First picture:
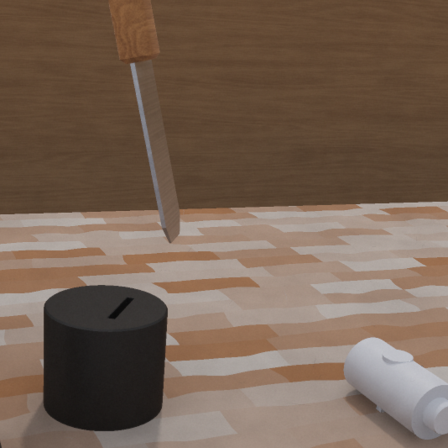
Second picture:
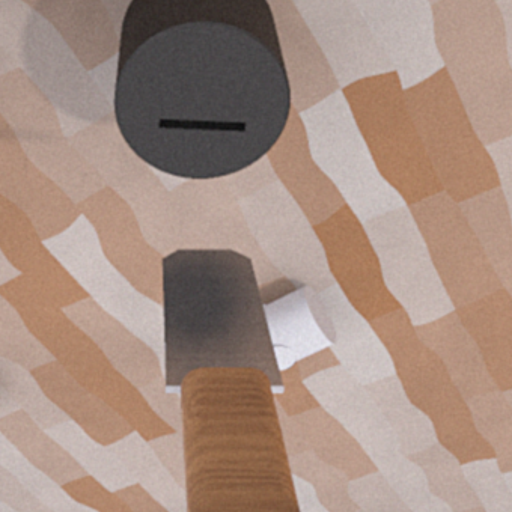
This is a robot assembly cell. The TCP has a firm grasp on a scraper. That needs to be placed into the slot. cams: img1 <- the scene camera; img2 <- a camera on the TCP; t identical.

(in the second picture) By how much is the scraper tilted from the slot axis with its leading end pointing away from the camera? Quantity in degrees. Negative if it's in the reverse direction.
14
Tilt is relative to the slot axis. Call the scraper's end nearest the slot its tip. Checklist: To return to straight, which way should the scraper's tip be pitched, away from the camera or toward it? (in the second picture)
The tip should be pitched 14° toward the camera.
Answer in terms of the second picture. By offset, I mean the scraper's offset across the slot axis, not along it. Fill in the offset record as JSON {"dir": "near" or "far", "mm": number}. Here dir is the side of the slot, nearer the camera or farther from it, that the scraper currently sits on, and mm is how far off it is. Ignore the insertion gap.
{"dir": "far", "mm": 22.5}
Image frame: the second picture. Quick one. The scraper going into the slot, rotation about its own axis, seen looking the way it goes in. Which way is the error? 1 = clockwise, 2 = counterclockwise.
2
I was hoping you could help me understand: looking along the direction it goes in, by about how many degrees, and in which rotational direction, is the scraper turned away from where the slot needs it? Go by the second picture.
2° counterclockwise
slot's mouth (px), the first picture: (121, 307)
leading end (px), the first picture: (174, 238)
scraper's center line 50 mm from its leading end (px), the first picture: (152, 122)
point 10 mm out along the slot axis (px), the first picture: (121, 286)
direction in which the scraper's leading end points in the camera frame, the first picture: [0.17, 0.94, 0.30]
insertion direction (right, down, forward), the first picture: [-0.08, 0.93, 0.36]
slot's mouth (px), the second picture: (202, 125)
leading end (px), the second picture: (204, 250)
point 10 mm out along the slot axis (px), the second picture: (203, 142)
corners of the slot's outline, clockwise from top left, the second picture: (159, 119), (246, 122), (245, 132), (158, 128)
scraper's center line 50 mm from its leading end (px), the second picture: (216, 333)
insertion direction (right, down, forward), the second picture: [0.02, -0.63, 0.78]
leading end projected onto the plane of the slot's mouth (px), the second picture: (201, 184)
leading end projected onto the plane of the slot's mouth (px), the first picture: (170, 314)
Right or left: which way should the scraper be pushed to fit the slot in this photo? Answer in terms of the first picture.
It should be pushed to the left.
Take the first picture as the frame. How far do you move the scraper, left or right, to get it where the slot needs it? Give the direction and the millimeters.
22.0 mm left
